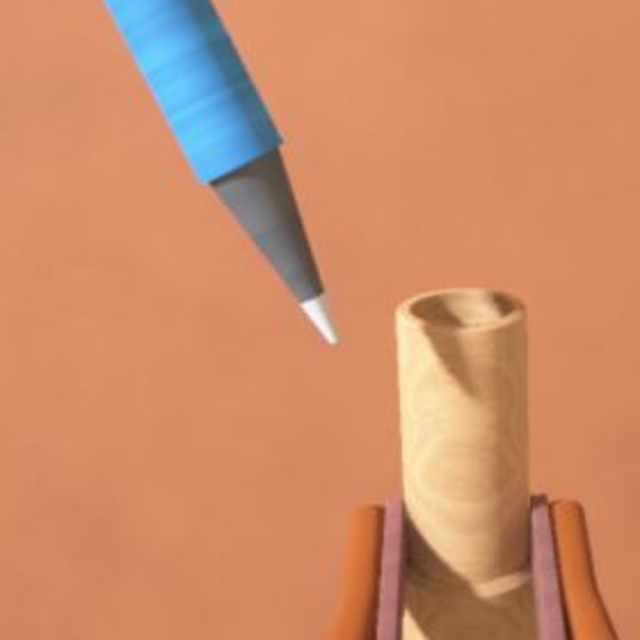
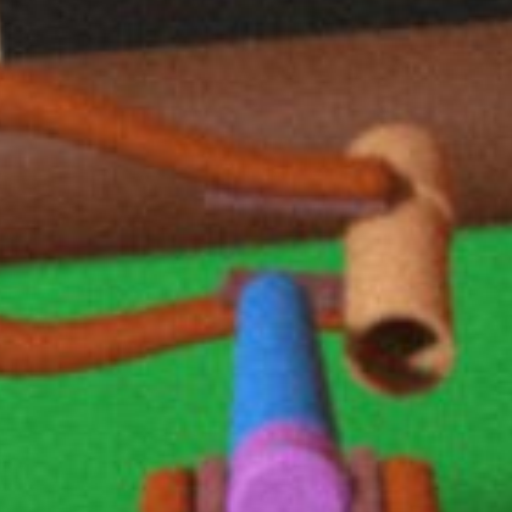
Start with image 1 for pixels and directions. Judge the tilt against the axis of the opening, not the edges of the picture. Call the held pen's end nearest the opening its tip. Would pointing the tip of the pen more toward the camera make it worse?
Yes
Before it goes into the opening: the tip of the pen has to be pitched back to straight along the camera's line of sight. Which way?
Away from the lens
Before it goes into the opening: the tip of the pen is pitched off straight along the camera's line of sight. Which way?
Toward the lens
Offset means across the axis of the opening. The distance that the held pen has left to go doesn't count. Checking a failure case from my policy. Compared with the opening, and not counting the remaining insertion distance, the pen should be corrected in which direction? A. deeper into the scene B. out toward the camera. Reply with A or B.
A
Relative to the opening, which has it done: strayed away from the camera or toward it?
toward
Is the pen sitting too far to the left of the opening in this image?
Yes
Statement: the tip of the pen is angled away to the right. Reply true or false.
true
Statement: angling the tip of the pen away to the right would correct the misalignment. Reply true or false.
false
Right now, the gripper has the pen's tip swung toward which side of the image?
Right
